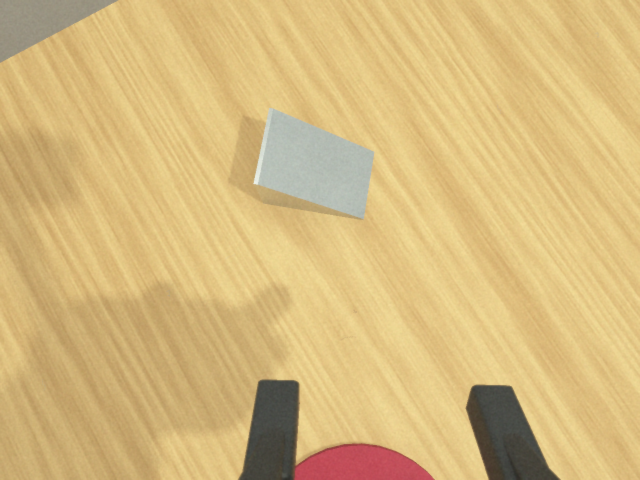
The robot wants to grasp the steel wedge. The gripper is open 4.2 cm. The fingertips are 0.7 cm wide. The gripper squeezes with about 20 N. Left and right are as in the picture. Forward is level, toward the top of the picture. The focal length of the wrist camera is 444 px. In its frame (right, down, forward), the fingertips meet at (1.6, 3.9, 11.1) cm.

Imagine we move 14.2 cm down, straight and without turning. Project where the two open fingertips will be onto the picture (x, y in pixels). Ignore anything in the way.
(311, 351) and (385, 352)

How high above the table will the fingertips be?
-2.1 cm

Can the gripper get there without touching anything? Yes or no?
No
